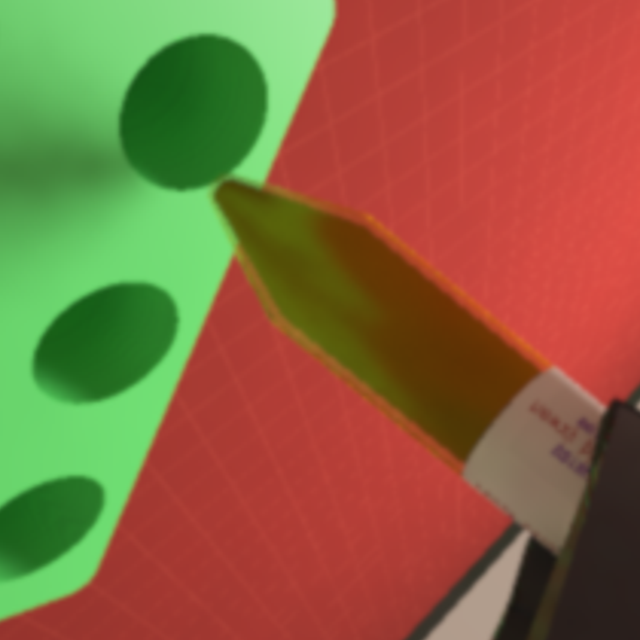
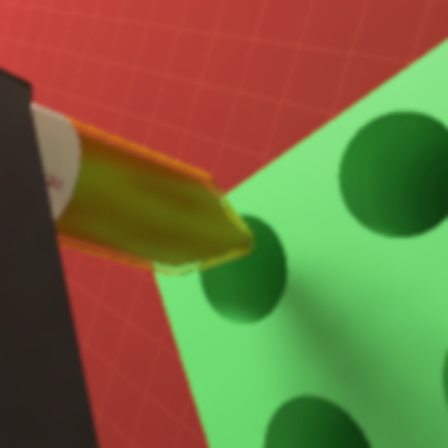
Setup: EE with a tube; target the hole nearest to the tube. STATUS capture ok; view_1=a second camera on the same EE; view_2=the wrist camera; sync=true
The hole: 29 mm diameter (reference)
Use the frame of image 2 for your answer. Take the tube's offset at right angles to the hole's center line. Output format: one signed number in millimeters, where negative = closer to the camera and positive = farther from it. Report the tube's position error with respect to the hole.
-6.3

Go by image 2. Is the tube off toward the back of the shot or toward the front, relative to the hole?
Toward the front

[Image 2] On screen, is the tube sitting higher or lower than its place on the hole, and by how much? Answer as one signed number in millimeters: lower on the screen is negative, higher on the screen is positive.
+6.6 mm

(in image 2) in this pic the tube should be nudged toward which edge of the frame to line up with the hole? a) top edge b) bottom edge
b

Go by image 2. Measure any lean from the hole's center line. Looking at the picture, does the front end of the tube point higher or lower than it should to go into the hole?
lower

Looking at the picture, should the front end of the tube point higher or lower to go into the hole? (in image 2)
higher

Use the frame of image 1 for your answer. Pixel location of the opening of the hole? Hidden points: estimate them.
[199, 117]

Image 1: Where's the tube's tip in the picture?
[222, 188]

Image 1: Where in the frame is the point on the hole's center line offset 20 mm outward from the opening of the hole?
[285, 182]

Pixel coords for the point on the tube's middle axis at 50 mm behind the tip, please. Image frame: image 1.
[439, 365]

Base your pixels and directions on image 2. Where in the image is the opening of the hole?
[240, 268]

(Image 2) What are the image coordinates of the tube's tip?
[243, 242]

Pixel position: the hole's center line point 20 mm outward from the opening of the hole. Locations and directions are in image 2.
[187, 261]

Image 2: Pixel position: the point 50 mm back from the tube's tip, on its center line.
[97, 193]

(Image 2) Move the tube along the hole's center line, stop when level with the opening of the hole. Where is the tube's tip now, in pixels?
[262, 245]

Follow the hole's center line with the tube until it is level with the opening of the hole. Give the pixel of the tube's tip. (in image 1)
[191, 165]
